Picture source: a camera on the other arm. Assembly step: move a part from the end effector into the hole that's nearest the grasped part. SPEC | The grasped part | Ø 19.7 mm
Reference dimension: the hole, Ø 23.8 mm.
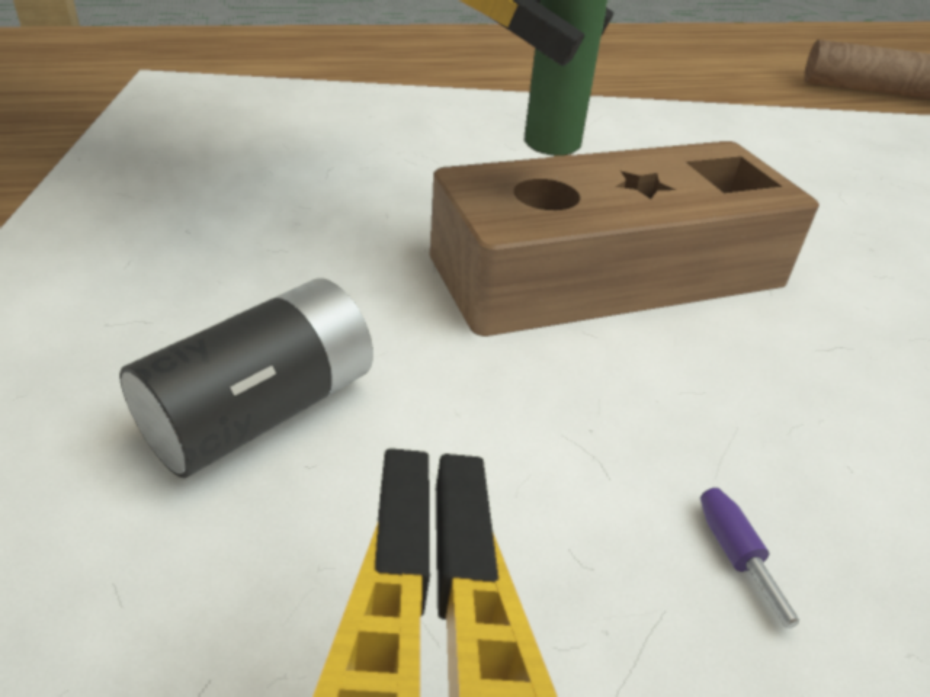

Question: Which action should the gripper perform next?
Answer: It's lined up and straight, so slide it straight in.
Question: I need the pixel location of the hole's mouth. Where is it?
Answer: (546, 194)
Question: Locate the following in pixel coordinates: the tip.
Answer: (552, 144)
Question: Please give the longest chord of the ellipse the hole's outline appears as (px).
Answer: 67 px
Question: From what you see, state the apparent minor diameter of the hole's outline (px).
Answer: 31 px
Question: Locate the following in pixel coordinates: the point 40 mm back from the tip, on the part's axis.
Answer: (570, 20)
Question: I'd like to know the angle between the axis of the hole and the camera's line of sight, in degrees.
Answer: 63°
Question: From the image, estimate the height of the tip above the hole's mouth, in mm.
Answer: 18.2 mm
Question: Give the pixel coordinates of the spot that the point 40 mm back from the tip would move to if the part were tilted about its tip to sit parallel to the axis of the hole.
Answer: (570, 20)
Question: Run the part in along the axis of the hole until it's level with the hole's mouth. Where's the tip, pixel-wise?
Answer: (544, 193)
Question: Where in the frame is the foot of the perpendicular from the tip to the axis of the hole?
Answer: (554, 145)
